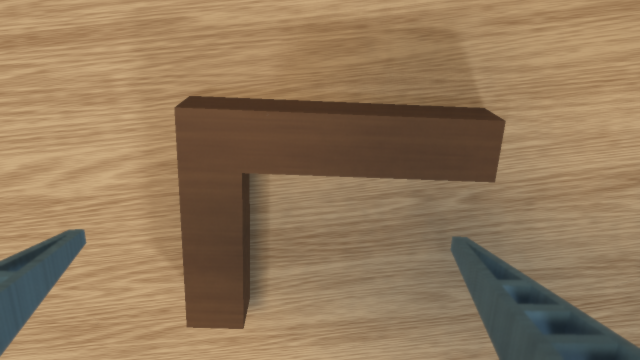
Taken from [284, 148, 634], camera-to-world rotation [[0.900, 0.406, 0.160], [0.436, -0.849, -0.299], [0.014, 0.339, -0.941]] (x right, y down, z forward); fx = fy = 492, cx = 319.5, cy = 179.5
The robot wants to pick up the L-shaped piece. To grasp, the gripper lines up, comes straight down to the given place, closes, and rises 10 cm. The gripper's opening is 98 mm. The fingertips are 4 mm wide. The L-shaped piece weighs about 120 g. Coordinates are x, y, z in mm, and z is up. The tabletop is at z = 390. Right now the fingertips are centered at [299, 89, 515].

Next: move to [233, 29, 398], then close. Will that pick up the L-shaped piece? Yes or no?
No

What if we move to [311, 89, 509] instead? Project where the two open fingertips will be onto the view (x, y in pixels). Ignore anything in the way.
[135, 242] and [481, 249]
